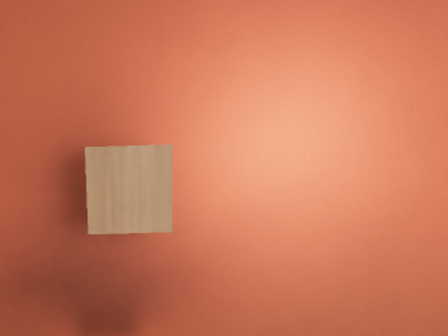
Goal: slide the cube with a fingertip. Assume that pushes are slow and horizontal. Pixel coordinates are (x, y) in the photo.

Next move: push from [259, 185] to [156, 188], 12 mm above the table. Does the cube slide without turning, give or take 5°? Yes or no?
Yes
